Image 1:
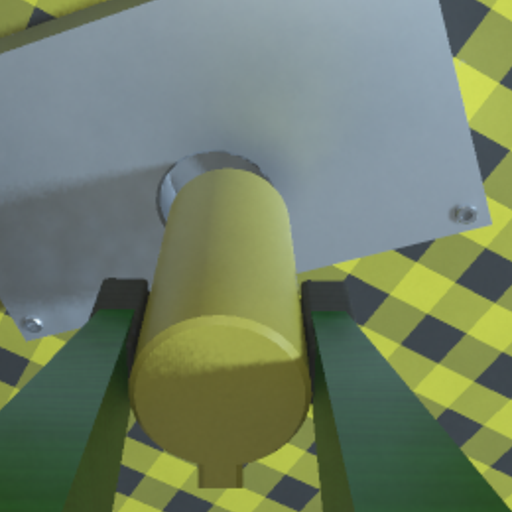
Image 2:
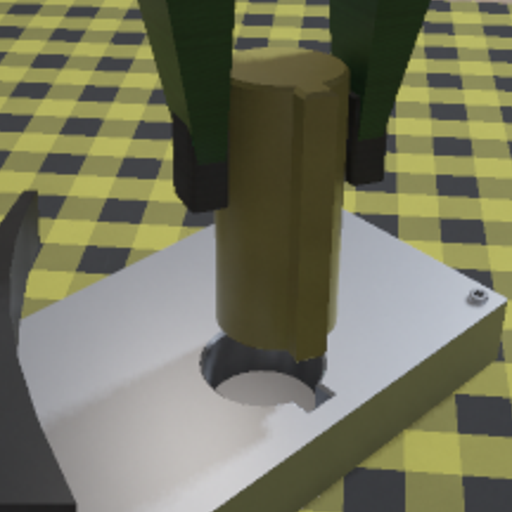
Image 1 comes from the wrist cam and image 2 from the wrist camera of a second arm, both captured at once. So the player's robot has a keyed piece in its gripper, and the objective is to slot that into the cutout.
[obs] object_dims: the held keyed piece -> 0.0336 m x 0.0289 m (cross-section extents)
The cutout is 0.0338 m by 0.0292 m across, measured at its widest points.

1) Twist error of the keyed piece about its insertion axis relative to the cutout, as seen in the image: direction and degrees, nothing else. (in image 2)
clockwise 20°
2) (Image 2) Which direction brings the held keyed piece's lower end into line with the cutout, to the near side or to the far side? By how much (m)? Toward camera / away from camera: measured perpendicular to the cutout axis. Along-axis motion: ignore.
0.0029 m to the near side
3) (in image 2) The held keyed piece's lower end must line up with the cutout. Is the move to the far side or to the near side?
near side
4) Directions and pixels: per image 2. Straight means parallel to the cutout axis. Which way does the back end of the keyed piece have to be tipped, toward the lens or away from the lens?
Toward the lens
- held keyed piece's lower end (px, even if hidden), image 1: (228, 223)
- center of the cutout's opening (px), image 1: (216, 204)
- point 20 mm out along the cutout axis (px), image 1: (208, 249)
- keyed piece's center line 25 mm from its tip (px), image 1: (226, 275)
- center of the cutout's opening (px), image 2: (263, 361)
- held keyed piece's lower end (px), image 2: (276, 319)
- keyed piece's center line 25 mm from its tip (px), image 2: (278, 226)
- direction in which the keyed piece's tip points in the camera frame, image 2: [-0.02, 0.90, 0.44]
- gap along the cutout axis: 0.0108 m
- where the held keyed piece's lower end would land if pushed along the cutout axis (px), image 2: (275, 353)
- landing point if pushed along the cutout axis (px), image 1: (231, 200)
